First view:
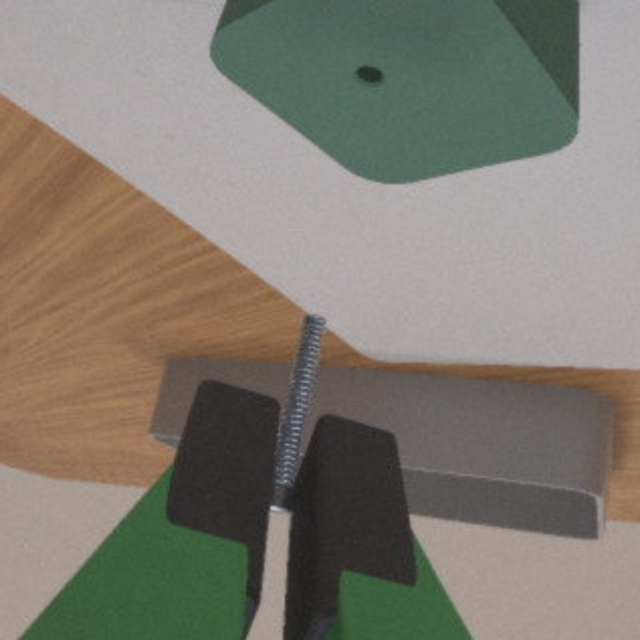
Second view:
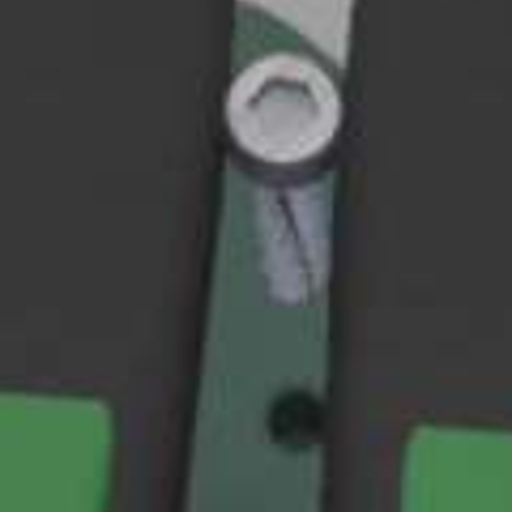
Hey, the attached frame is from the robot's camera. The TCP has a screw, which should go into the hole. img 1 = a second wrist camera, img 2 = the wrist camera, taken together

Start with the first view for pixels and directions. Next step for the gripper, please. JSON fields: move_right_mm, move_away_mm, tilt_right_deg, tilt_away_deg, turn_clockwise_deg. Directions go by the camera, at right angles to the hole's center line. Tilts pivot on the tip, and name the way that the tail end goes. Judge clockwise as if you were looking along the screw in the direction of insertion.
{"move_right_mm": 0.3, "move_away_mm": 0.3, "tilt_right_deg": 0, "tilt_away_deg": 0, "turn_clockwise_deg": 0}
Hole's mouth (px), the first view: (369, 76)
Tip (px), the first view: (315, 318)
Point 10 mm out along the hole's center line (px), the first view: (357, 130)
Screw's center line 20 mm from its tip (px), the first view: (281, 477)
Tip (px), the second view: (294, 271)
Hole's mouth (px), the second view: (298, 419)
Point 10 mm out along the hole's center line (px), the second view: (295, 387)
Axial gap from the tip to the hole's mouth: 0.0385 m
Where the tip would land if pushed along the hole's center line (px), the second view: (303, 423)
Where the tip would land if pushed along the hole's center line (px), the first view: (367, 75)
